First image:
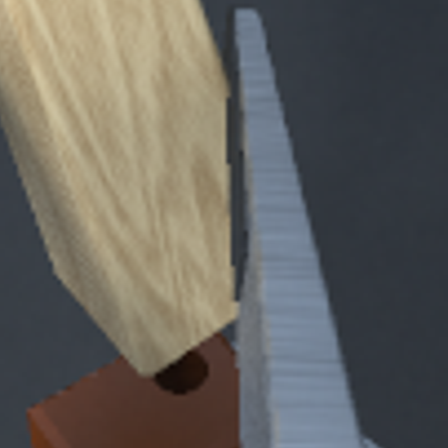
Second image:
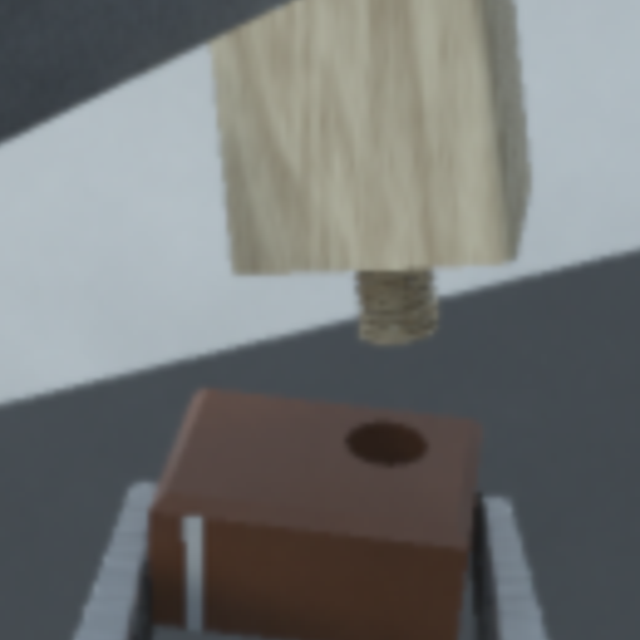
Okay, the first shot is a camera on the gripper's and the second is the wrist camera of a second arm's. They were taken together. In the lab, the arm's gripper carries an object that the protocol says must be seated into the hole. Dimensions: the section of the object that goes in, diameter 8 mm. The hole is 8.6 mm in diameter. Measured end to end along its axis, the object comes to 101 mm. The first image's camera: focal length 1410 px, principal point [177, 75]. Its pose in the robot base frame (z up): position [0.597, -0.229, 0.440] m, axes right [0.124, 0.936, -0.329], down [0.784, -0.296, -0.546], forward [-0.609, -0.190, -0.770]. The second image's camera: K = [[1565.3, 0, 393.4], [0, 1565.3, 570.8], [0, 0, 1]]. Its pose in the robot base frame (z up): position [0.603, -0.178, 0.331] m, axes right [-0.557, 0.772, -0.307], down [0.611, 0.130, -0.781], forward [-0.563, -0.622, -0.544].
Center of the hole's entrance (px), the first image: [179, 370]
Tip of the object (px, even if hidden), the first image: [190, 317]
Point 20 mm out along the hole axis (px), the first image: [176, 284]
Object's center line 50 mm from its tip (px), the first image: [97, 60]
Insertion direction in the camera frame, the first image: [0.02, 0.75, 0.66]
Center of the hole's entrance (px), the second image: [386, 443]
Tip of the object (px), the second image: [399, 330]
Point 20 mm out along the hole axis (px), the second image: [400, 269]
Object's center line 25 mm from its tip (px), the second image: [374, 67]
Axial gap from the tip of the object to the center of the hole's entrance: 14.7 mm
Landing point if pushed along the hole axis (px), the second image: [389, 456]
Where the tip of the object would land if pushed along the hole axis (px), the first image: [191, 379]
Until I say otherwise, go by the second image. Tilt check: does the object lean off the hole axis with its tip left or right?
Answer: Right
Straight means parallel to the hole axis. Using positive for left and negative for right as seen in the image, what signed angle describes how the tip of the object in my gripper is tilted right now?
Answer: -9.4°
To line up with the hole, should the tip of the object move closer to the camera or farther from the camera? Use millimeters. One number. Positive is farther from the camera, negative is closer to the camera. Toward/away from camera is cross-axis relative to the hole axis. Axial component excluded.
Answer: 2.4
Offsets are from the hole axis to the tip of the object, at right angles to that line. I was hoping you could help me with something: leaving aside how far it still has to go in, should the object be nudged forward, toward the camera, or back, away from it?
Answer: back
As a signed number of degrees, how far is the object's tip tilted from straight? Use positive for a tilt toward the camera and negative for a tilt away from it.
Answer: +7.1°
